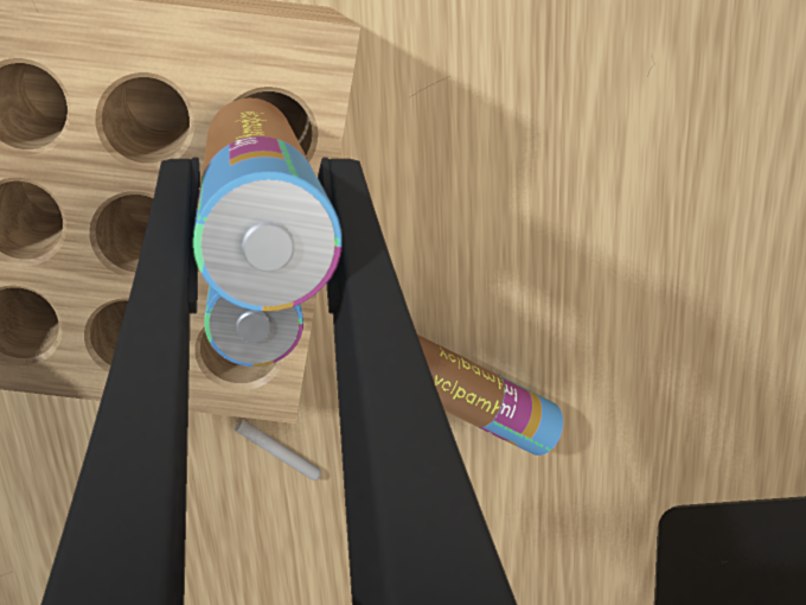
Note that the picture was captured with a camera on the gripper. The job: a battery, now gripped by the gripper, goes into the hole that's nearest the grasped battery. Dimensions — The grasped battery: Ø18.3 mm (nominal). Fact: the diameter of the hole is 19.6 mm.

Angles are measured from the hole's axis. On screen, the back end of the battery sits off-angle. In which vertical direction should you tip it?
Down
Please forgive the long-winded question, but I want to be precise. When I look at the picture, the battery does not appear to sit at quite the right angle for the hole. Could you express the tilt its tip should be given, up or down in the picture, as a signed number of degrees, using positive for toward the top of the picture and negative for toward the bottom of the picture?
+3°
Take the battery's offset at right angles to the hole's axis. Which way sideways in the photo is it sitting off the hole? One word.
left
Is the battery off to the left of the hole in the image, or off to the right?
It's off to the left.
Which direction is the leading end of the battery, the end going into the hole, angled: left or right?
left
